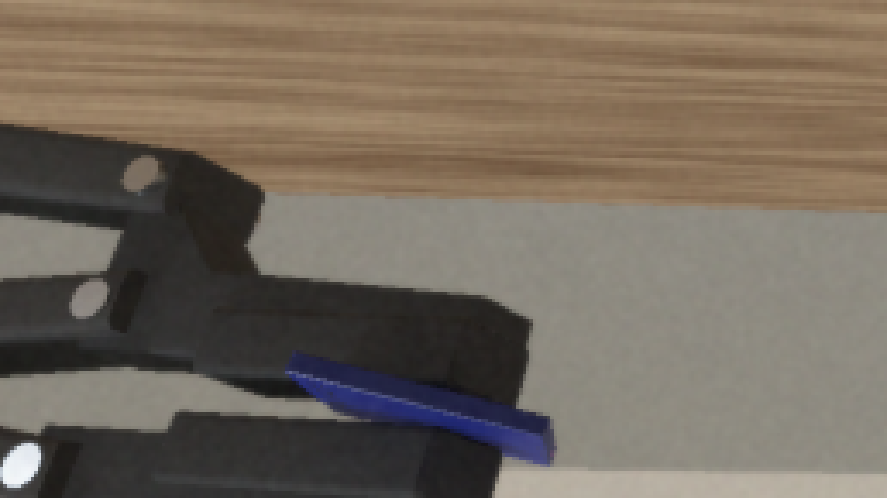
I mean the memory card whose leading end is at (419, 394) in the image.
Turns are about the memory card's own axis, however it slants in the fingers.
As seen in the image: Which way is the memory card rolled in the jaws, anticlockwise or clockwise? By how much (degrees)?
6° clockwise
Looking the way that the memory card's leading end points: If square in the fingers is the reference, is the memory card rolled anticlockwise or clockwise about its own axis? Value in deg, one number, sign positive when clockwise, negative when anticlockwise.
-6
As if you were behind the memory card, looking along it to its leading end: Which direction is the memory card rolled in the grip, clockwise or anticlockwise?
Anticlockwise
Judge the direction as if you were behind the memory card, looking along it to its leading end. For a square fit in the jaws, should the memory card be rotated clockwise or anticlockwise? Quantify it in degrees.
6° clockwise
